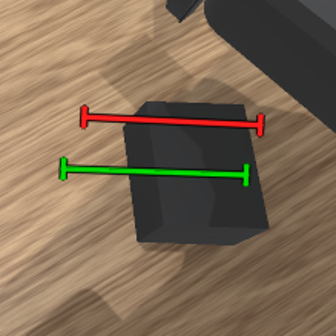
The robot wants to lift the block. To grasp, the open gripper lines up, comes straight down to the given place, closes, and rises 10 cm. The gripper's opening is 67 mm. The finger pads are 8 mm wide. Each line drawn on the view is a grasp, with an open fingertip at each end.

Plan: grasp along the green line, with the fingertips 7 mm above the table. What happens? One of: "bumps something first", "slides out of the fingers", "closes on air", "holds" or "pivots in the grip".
holds
